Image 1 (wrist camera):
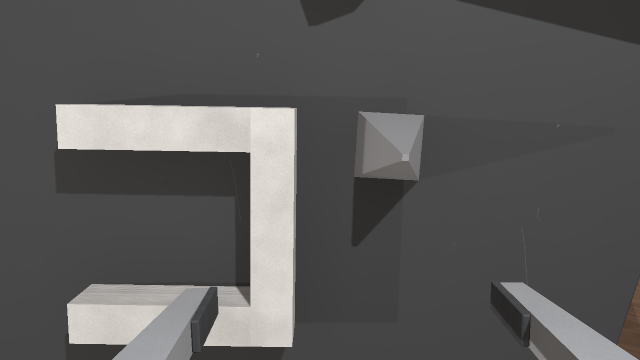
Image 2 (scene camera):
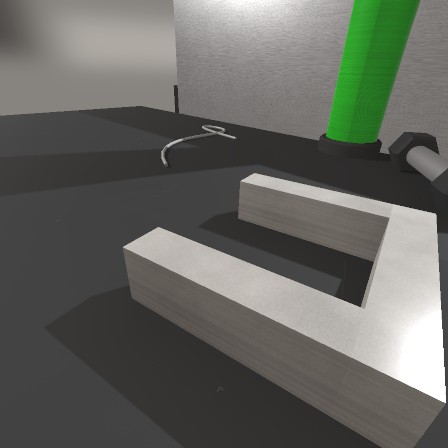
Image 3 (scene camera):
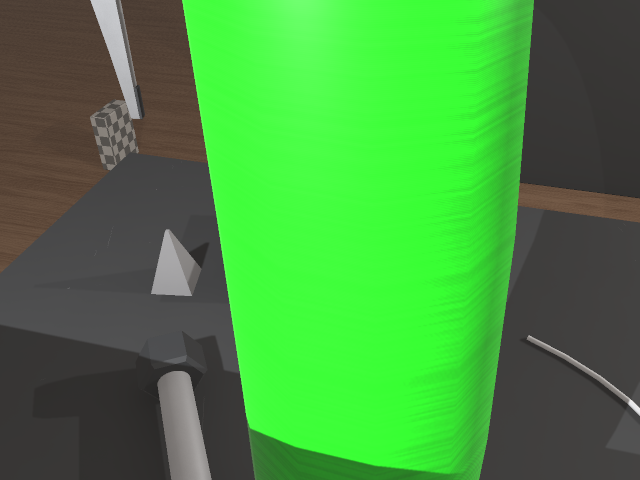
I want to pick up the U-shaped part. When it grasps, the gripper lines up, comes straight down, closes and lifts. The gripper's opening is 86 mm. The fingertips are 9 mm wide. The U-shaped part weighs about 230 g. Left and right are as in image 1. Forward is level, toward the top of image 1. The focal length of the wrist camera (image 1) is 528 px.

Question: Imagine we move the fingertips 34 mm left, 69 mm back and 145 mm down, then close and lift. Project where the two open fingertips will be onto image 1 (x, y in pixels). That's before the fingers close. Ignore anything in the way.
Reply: (210, 318) and (352, 315)

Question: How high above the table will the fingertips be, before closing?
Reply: 10 mm

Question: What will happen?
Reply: A finger hits the U-shaped part on the way in.

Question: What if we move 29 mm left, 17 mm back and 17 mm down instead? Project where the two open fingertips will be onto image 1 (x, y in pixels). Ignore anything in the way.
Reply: (147, 326) and (390, 322)
